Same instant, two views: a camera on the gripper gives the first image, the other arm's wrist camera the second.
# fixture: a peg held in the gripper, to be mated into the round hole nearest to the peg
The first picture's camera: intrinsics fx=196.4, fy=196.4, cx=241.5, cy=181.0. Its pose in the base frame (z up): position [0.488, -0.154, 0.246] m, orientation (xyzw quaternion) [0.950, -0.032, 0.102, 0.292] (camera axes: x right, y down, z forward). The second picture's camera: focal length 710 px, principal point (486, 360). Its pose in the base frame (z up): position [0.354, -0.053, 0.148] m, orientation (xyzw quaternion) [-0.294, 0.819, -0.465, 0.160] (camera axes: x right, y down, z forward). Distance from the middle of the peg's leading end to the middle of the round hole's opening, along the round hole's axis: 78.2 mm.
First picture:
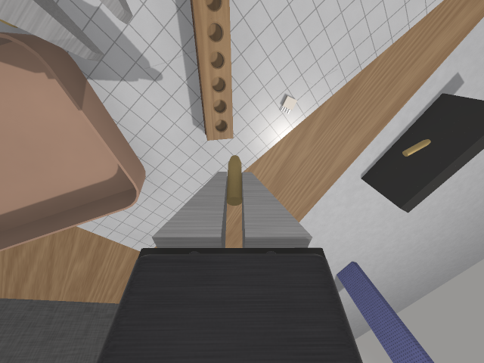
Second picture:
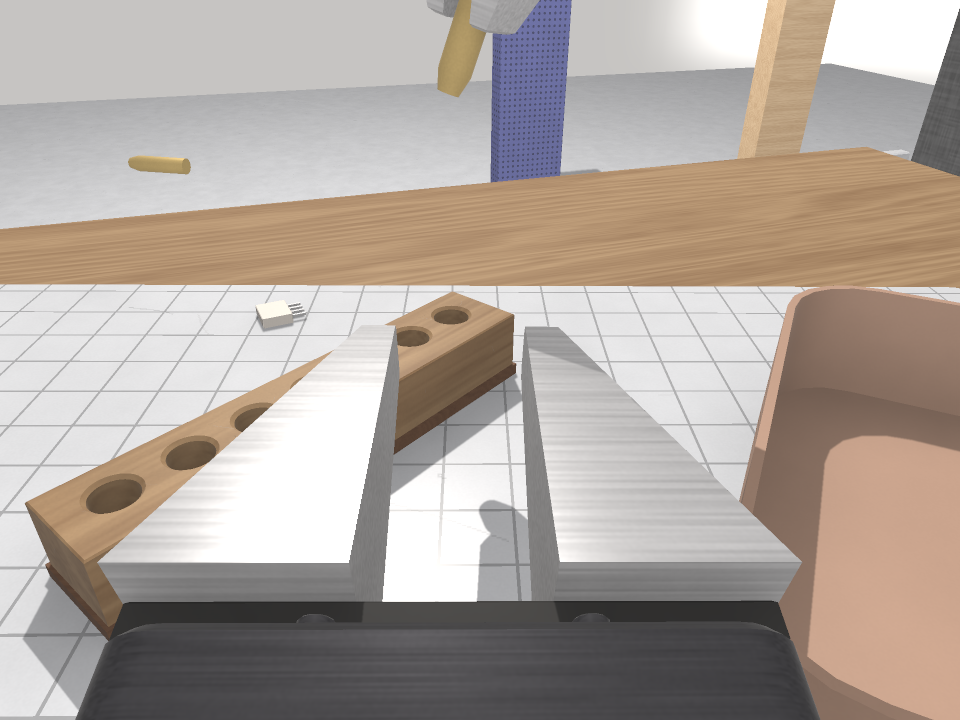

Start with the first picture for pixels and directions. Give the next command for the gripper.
Swing the peg's tail end 16° right and 13° closer to the camera, pivoting on its tip. Shift the peg 1.8 mm closer to the camera. Then slide it straight in.
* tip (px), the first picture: (234, 158)
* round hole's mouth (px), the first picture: (221, 126)
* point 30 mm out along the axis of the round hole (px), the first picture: (224, 135)
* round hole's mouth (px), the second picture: (451, 314)
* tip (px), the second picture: (447, 93)
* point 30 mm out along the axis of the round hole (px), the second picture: (450, 238)
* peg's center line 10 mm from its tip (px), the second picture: (458, 61)
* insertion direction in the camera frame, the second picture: [-0.01, 0.86, 0.52]
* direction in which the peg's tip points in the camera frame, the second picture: [-0.34, 0.85, 0.39]
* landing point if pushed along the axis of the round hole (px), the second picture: (451, 312)
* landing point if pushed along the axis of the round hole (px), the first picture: (222, 127)
